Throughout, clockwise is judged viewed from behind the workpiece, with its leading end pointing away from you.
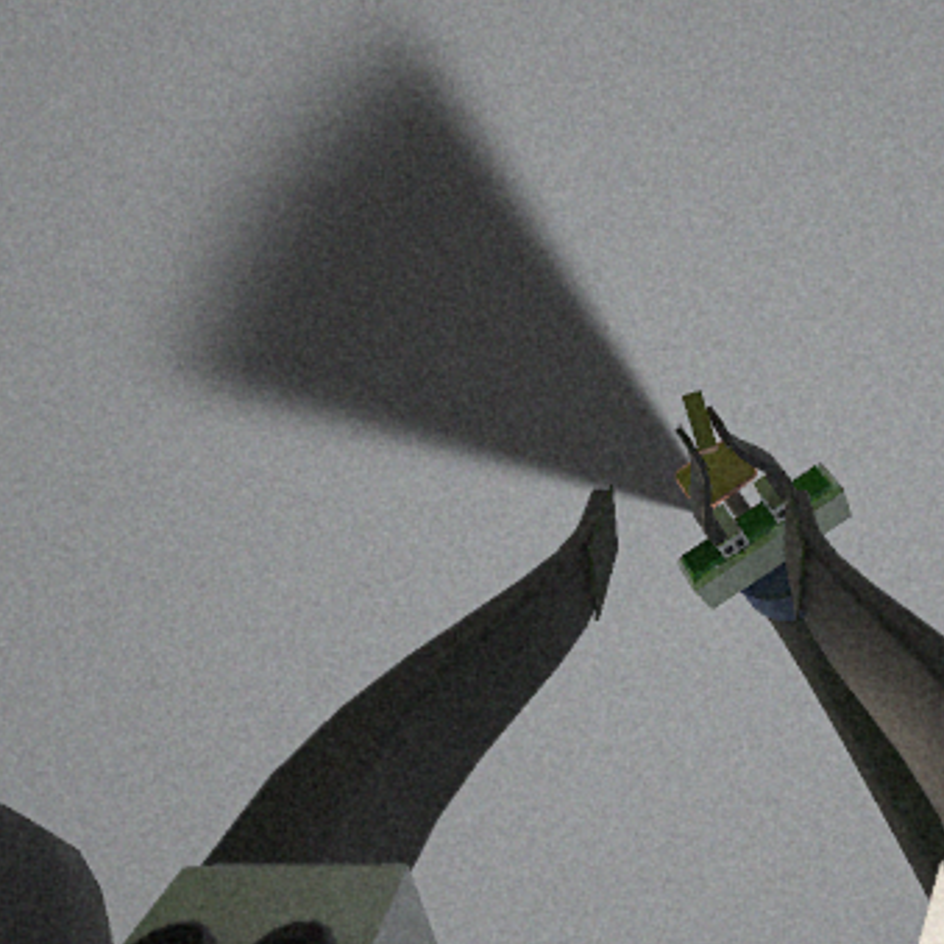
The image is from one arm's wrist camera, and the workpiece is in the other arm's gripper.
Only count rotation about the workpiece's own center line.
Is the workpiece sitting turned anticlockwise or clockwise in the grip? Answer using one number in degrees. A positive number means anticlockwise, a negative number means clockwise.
17
